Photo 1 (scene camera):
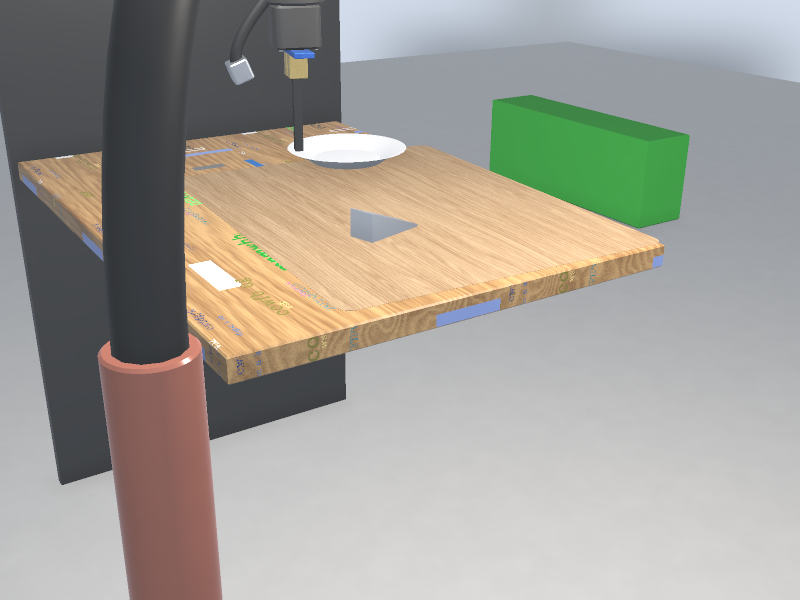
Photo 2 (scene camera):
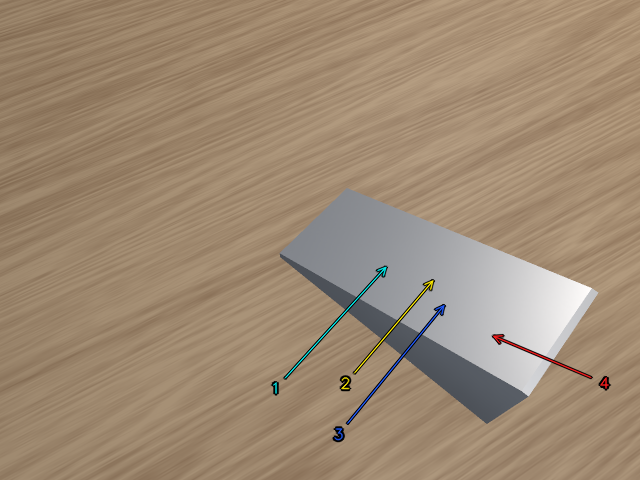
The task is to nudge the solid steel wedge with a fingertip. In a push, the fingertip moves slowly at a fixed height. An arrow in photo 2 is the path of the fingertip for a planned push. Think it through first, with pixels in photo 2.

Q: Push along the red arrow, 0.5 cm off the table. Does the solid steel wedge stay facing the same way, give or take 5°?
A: Center of mass: (446, 303)
Path: (591, 377) to (493, 336)
Looking along the push, its line passes 0.1 cm left of the center of mass.
That leaves almost no lever to turn it.
Answer: Yes
